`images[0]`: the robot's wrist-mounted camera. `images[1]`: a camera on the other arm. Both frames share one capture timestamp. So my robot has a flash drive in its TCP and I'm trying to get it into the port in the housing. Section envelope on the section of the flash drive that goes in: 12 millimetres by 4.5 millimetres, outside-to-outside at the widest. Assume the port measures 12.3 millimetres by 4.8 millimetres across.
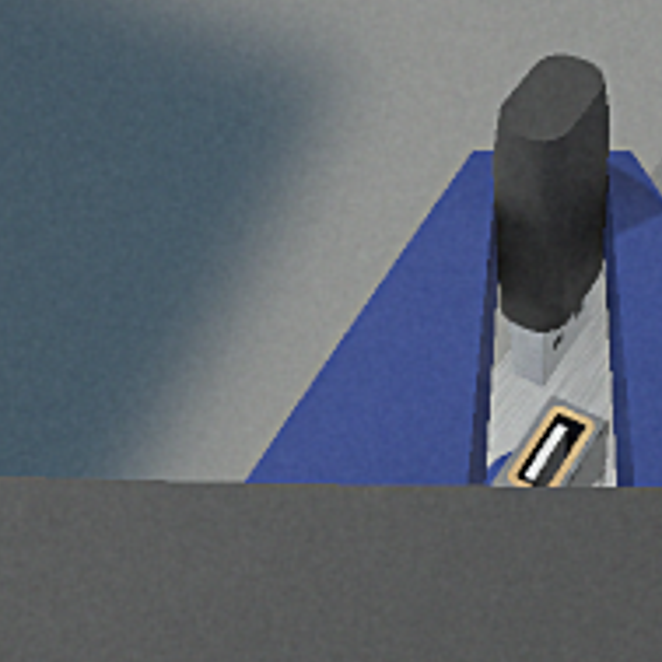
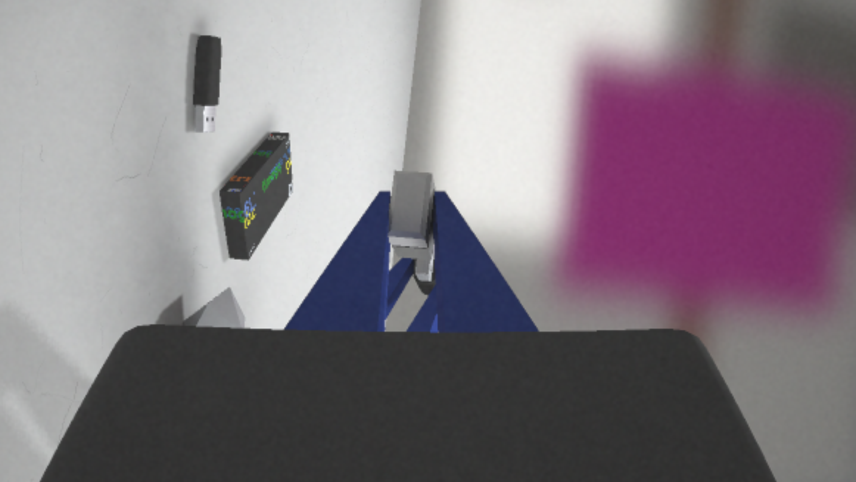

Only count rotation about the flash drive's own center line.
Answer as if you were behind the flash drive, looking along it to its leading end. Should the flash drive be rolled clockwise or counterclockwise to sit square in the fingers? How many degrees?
29° counterclockwise
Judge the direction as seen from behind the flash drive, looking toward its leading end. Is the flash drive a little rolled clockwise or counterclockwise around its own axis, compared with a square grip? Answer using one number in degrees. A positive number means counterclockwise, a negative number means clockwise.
-29
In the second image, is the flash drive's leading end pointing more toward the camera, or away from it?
toward
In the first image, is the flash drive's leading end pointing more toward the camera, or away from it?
away
